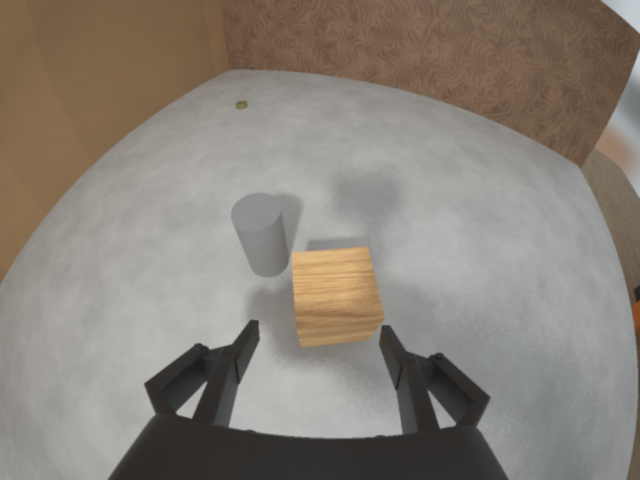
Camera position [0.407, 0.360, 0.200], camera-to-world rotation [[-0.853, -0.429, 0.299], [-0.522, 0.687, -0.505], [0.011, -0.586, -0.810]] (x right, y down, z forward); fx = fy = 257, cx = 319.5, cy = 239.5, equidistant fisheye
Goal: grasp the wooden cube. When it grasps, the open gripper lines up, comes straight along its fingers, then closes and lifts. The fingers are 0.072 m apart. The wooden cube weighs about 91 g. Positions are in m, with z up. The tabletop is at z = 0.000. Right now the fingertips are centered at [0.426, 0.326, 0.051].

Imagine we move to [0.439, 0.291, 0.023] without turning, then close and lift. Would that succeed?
Yes

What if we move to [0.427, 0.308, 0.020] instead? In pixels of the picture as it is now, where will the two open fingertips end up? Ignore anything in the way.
[281, 322] and [380, 325]
